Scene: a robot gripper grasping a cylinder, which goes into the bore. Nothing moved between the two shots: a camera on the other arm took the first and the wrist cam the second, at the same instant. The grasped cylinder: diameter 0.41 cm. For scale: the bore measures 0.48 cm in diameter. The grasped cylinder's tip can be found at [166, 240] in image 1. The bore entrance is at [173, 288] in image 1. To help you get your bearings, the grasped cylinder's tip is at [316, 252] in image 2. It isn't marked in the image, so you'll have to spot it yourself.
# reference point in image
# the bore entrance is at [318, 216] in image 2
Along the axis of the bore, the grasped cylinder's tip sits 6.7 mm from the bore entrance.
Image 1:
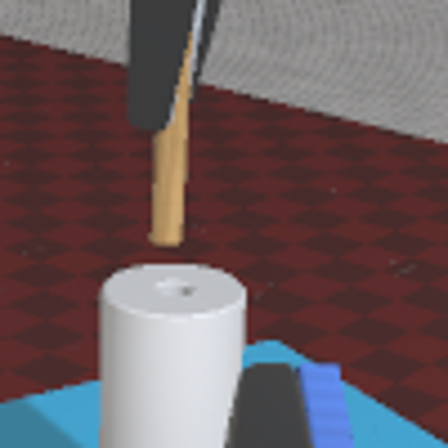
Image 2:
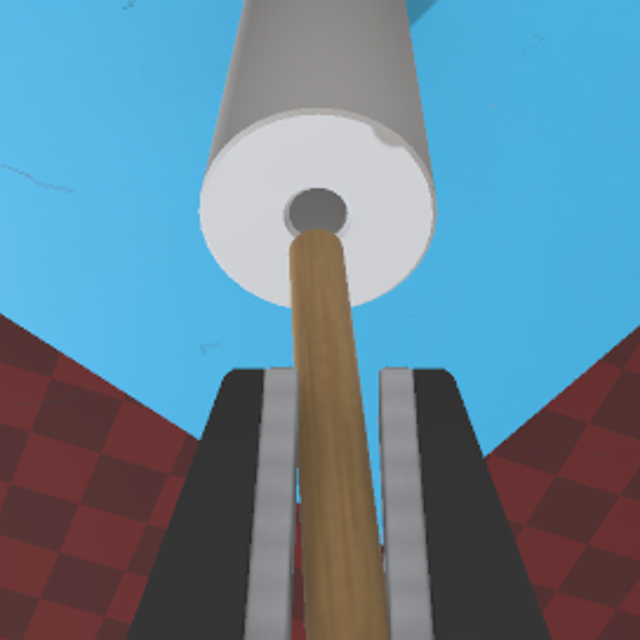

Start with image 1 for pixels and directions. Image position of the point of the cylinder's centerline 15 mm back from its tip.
[171, 130]

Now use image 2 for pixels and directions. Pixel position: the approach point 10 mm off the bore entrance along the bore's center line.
[315, 294]

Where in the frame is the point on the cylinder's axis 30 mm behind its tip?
[347, 619]

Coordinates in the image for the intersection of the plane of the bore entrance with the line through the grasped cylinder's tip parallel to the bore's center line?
[317, 202]

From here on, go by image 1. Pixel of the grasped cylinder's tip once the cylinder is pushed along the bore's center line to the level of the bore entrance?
[164, 287]

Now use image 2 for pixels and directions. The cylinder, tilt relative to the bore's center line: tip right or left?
left

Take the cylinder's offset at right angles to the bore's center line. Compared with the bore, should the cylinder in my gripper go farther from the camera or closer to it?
It should go farther from the camera.

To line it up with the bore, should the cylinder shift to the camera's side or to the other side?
the other side

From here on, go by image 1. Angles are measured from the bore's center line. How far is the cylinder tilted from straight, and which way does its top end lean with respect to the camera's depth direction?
4 degrees, top end away from the camera

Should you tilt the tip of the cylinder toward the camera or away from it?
away
